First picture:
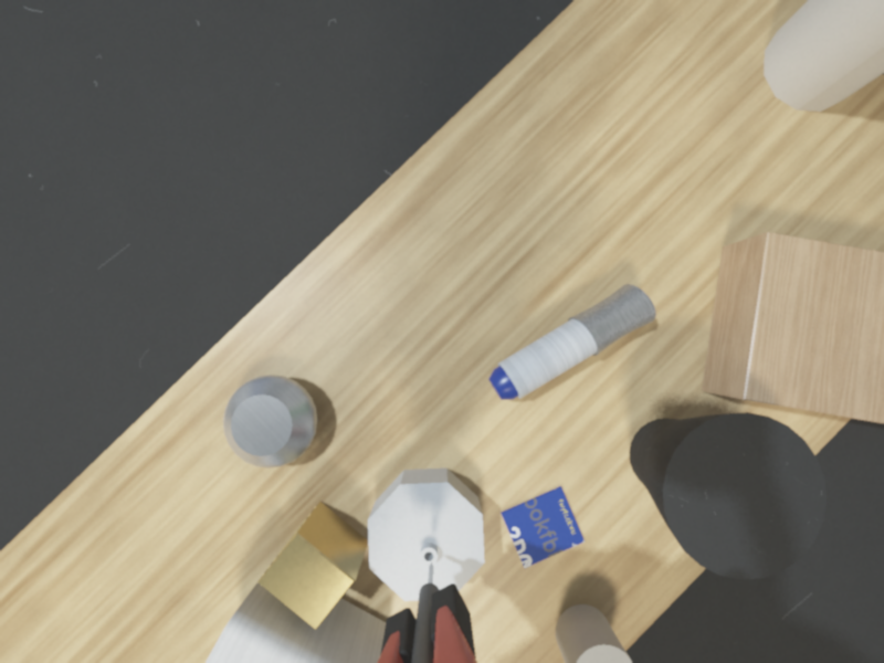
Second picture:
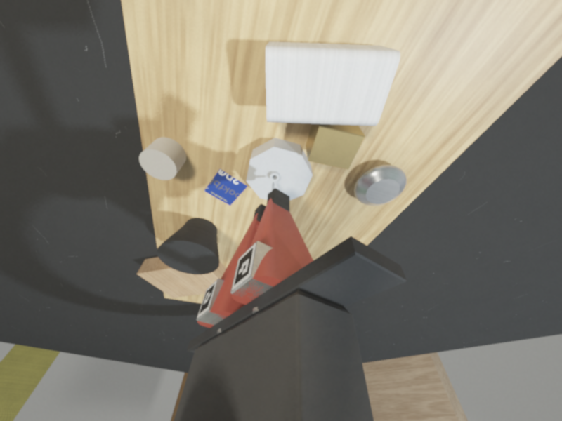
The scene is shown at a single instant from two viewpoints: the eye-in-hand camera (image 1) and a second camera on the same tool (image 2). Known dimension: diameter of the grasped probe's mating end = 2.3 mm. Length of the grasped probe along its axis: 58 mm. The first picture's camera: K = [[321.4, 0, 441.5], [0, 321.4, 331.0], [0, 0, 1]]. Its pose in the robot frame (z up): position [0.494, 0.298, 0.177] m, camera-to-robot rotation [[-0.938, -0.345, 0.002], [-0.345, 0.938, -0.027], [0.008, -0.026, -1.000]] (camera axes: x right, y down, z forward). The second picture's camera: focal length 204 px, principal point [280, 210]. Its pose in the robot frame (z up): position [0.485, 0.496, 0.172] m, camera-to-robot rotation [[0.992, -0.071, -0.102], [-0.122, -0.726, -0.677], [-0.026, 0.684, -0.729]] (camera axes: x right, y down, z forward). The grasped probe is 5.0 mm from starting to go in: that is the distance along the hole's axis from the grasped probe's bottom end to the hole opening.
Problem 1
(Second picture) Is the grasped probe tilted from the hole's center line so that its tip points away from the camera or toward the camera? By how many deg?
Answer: 0°
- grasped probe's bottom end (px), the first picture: [431, 562]
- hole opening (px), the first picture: [428, 556]
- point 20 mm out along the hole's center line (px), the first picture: [427, 589]
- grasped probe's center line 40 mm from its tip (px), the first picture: [426, 642]
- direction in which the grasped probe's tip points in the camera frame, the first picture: [0.01, 0.04, 1.00]
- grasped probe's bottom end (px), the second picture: [273, 181]
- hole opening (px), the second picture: [274, 177]
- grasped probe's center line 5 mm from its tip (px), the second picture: [273, 185]
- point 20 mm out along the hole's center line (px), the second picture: [273, 191]
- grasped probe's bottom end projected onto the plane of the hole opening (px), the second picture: [273, 178]
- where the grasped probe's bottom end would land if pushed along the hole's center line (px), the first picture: [431, 555]
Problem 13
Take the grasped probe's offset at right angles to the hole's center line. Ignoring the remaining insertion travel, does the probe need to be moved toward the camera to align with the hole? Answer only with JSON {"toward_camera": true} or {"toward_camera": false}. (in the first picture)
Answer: {"toward_camera": false}
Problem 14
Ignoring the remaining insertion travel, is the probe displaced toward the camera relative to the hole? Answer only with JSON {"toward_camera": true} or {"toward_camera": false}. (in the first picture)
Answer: {"toward_camera": true}
